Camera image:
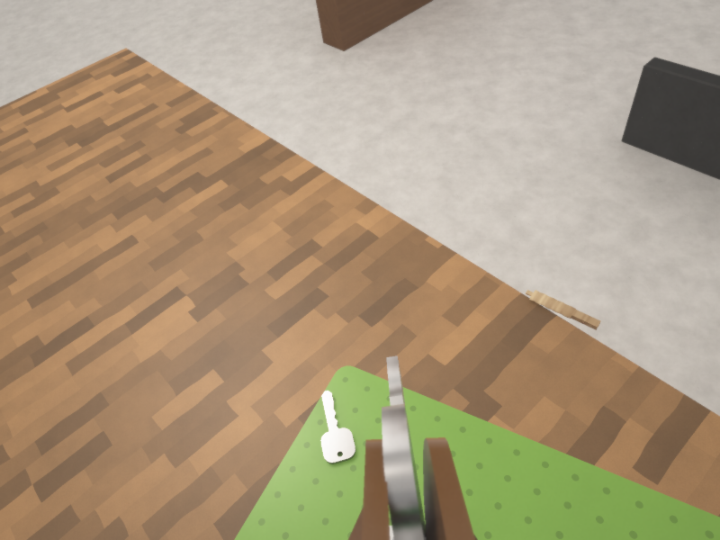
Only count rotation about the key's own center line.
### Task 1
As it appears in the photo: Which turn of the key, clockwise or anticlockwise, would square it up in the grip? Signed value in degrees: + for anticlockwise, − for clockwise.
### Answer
-7
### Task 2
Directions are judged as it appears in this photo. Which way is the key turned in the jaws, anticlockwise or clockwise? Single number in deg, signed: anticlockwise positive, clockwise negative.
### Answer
+7
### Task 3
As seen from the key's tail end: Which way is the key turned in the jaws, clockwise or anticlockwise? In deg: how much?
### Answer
7° anticlockwise
